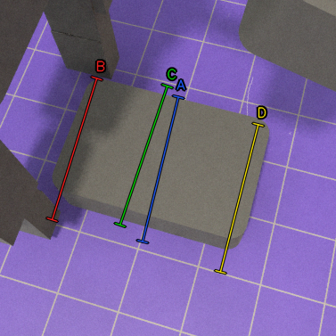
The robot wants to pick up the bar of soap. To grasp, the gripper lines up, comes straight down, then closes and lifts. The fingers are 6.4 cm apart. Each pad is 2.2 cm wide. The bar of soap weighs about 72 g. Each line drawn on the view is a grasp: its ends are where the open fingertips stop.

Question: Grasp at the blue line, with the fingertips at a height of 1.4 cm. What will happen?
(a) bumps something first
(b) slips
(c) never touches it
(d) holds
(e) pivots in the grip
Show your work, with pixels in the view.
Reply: Open fingertips: [142, 241] and [178, 97]
Way in: clear.
The fingers overlap it by 0.9 cm from their tips.
Width at the pads: 5.1 cm
Once gripped, the pads press on it head-on.
Weight: about 72 g
Center of mass: [163, 163], 0.0 cm horizontally from the middle of where it's gripped
The pads can hold that.
Answer: d
